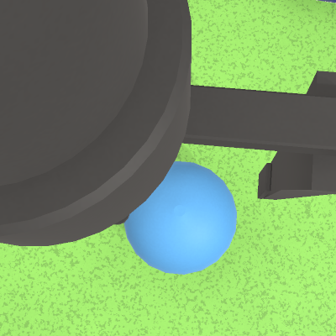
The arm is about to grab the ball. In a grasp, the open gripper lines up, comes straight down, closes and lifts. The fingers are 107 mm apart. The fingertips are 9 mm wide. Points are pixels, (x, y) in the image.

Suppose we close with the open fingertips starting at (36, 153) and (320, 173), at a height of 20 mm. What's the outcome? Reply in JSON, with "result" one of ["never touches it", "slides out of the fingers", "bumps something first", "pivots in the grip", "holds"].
{"result": "slides out of the fingers"}
